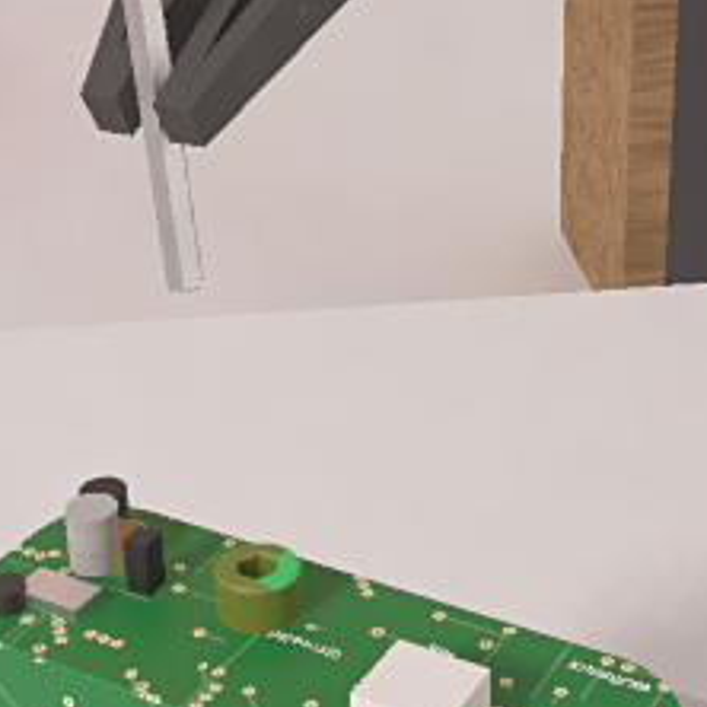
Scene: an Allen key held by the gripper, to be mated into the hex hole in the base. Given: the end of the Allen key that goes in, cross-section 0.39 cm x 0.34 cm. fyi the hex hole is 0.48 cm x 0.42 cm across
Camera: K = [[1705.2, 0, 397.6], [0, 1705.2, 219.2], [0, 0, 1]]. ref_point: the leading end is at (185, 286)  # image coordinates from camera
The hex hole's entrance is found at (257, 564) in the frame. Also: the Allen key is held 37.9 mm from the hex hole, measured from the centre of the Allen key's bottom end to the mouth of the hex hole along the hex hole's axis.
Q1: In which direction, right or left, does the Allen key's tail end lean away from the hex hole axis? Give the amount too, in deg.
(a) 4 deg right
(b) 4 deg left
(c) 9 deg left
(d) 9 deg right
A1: b
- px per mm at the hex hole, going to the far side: 5.1
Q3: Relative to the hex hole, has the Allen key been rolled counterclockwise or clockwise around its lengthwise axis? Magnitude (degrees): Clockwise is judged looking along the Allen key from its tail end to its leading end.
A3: Can't tell exactly from this view: probably between 20 deg clockwise and 17 deg counterclockwise. I'd look again from closer, or from another side.
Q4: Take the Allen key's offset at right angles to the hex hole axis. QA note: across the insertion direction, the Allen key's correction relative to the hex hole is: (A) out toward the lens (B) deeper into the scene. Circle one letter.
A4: B
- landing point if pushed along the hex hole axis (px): (209, 607)
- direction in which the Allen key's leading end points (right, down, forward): [0.10, 0.93, 0.34]
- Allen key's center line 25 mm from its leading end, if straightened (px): (168, 42)
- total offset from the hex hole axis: 9.0 mm
